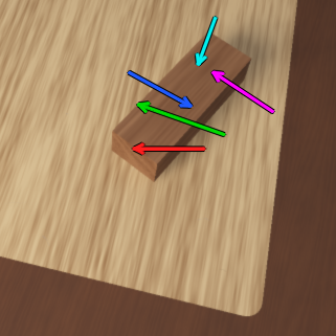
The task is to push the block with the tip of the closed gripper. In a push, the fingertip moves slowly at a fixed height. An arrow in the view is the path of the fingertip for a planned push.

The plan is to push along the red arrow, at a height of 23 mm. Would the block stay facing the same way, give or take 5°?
No.

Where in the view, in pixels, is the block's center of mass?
(182, 103)

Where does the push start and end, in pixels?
From (203, 148) to (134, 148)
